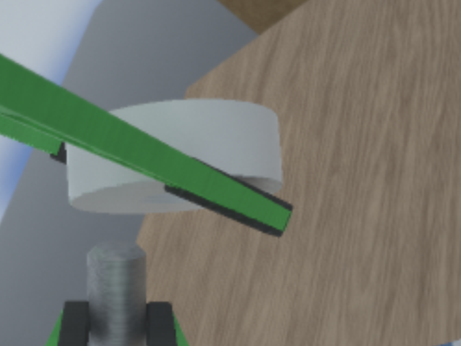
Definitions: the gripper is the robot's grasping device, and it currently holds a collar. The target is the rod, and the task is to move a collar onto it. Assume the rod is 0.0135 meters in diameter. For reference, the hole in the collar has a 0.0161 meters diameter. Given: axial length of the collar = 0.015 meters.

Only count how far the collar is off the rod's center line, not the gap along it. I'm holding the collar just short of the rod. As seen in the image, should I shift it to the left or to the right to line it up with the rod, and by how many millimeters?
To the left, 13.3 mm
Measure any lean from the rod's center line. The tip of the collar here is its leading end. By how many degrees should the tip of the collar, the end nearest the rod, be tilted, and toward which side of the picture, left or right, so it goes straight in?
3° to the left
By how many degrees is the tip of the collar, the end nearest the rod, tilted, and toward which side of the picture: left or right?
3° to the right
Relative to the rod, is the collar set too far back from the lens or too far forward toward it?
Too far back from the lens, 4.7 mm.
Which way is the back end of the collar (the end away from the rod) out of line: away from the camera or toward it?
Away from the camera
